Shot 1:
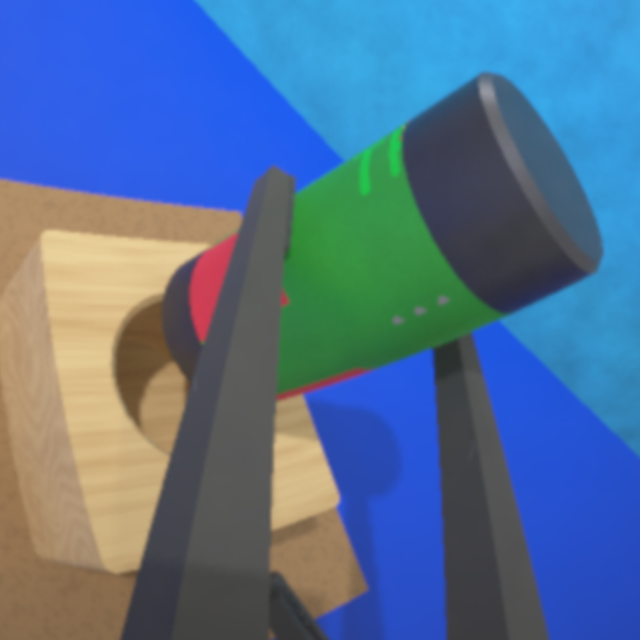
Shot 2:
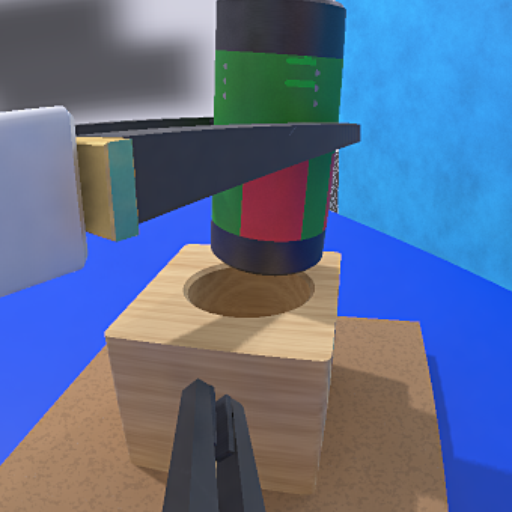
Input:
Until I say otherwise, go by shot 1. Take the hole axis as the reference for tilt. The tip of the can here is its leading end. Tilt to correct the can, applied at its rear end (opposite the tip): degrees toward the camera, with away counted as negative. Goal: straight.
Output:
4.2°
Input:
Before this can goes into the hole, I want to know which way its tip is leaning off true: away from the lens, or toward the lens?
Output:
Toward the lens
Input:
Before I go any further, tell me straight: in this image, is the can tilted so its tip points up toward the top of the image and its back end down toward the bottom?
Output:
Yes
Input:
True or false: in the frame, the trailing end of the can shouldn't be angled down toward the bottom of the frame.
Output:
True
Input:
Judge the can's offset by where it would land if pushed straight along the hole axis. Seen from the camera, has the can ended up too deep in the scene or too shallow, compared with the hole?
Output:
Too deep
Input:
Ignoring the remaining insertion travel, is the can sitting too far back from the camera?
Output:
Yes.
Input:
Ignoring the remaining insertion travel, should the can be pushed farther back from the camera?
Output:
No.
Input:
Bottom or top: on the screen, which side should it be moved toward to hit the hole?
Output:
bottom
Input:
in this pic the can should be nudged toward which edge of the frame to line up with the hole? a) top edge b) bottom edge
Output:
b
